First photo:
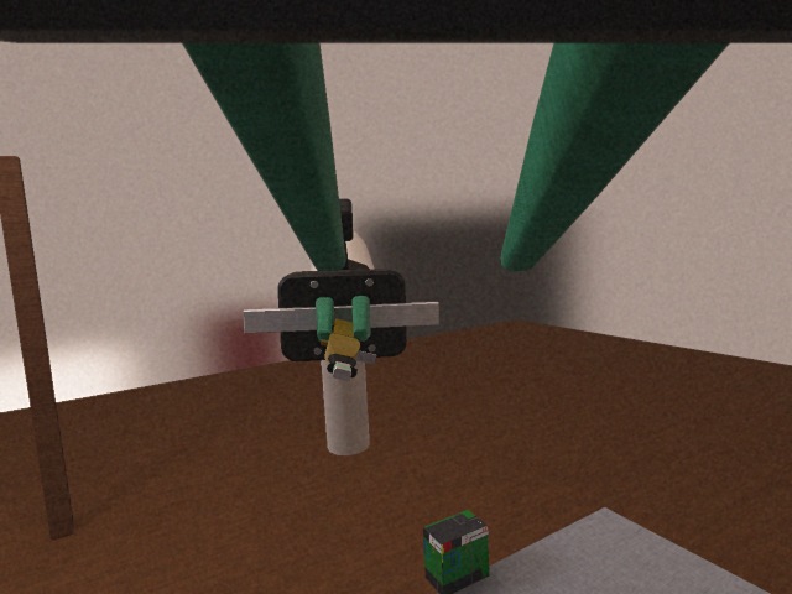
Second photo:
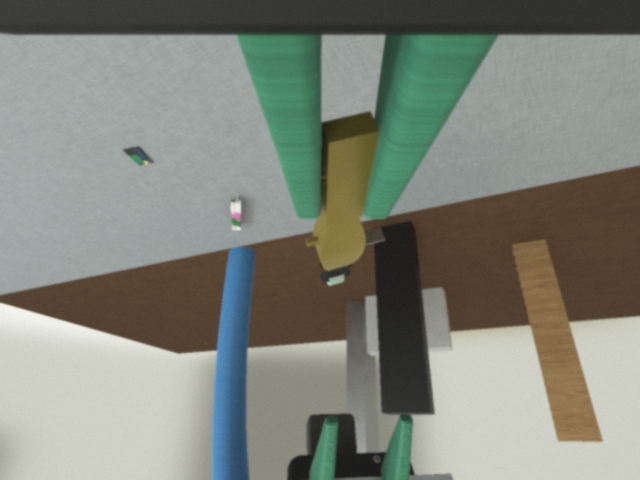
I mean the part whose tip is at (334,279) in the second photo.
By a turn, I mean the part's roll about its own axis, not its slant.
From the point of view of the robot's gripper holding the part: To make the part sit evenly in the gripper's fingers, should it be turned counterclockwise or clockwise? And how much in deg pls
Clockwise, 17°
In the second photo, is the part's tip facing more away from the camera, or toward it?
Away
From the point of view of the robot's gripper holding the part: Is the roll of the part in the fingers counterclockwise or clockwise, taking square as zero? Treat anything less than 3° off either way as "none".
Counterclockwise
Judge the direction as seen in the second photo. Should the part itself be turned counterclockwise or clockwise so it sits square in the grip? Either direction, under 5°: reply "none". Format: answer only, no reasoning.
Clockwise
